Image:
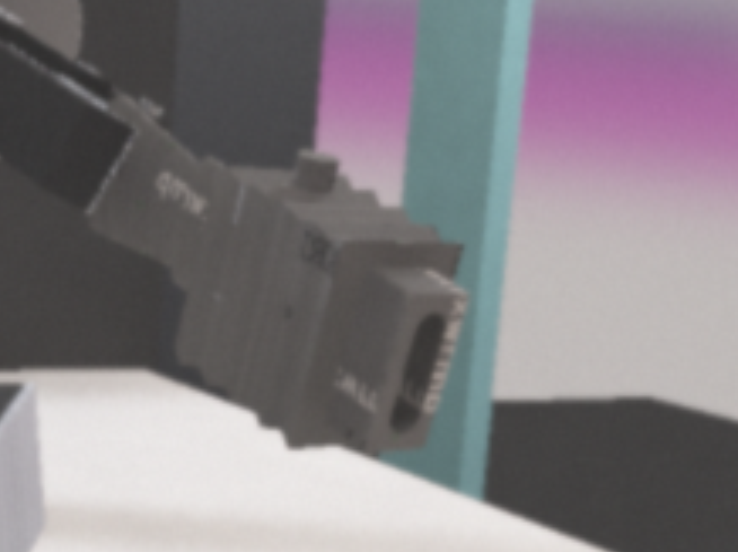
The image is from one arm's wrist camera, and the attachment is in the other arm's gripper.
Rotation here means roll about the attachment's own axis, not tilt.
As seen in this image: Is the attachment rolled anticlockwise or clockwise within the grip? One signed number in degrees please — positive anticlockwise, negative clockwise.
21

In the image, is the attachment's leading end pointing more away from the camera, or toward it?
toward

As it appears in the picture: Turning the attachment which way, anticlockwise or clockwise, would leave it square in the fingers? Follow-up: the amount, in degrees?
clockwise, 21°
